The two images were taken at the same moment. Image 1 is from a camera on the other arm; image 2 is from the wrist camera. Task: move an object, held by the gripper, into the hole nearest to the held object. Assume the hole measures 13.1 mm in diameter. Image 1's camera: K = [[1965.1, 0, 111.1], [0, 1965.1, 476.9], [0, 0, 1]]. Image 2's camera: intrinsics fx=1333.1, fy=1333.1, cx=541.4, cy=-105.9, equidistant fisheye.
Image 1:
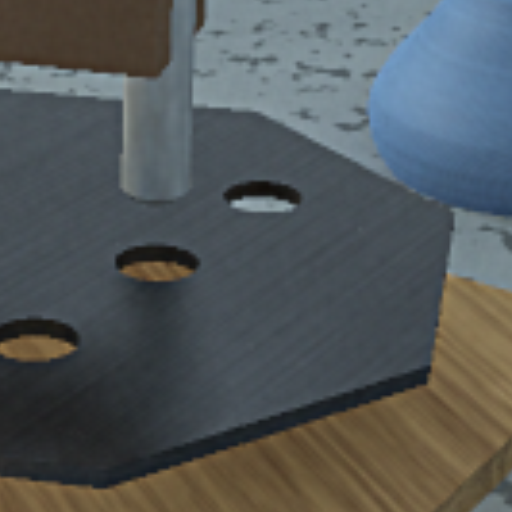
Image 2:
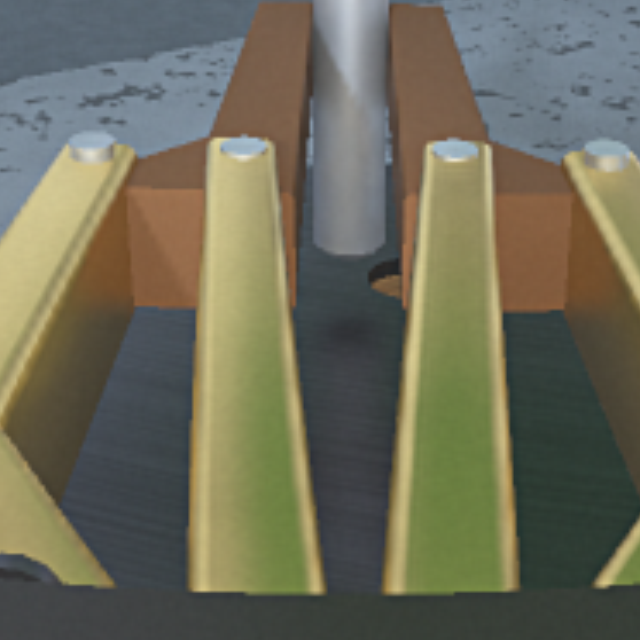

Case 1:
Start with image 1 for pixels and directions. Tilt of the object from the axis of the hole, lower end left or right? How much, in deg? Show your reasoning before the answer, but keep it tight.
Lower end at (155, 196)
10 mm back along its center line: (156, 135)
If it were straight, that would be at (156, 135)
The difference has a component of 0.0 px left
At about 6.52 px/mm, that's 0.0 / 6.52 = 0.0 mm
Its rear end leans asin(0.0 / 10) = 0° that way
Answer: 0°
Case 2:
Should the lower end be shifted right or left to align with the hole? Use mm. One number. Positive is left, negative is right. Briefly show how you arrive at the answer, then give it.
Lower end at (155, 196), hole at (157, 262)
Gap along the axis ≈ 6.7 mm
Pushed straight in, it lands at (154, 235)
Its miss has a component of 3.5 px left
Scale that way ≈ 6.42 px/mm
Offset = 3.5 / 6.42 = 0.5 mm
Answer: -0.5
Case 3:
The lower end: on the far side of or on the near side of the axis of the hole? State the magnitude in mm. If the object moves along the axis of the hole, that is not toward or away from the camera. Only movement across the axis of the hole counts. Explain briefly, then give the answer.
Image 1: lower end at (155, 196), hole at (157, 262)
Image 2: lower end at (349, 248), hole at (410, 277)
Let g be the gap along the axis, d the offset away from image 1's camera, and s the offset to the right in image 1
s ≈ -0.6 mm
In image 1 it looks 10.3 mm out along the axis: 0.91 g + 0.42 d = 10.3
In image 2 it looks -9.1 mm across the axis (right is positive): -0.94 d - 0.33 s = -9.1
Solving: g = 6.8 mm, d = 9.9 mm
Answer: far side, 9.9 mm
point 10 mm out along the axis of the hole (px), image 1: (158, 202)
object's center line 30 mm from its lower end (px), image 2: (350, 56)
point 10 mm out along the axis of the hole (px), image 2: (411, 219)
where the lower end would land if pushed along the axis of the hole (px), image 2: (349, 287)
